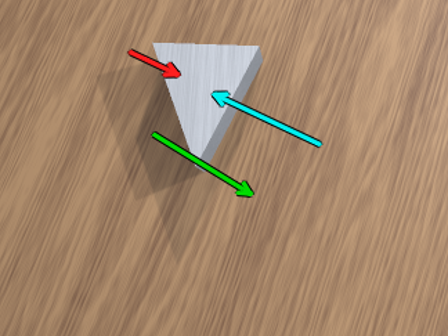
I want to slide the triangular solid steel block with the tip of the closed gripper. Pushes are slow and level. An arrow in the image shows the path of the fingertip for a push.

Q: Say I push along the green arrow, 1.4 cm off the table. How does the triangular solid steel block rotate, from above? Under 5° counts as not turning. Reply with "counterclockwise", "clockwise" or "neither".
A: counterclockwise
